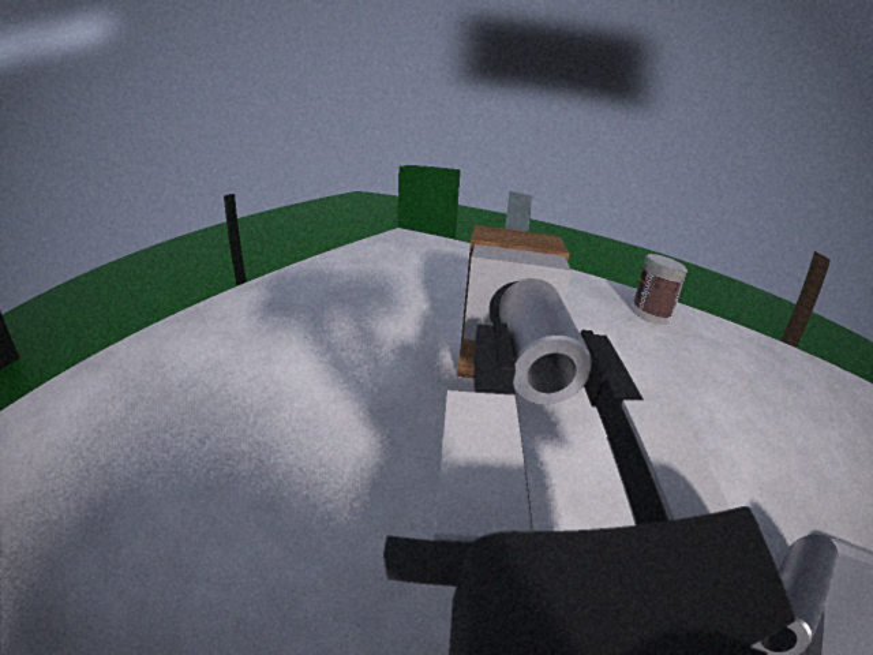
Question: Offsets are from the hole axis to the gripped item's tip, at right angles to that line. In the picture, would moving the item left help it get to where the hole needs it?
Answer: Yes
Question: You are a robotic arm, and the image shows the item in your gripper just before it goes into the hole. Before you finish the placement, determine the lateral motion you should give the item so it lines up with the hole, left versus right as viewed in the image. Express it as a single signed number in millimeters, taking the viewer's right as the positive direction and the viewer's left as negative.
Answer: -5.9 mm
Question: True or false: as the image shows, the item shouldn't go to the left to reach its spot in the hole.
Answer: False
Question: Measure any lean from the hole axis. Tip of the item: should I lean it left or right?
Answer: Right.
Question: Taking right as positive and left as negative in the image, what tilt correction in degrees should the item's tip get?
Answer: 5°
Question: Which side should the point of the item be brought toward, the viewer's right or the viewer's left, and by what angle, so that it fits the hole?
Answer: The viewer's right, 5°
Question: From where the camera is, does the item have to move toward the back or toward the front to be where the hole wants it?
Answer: back
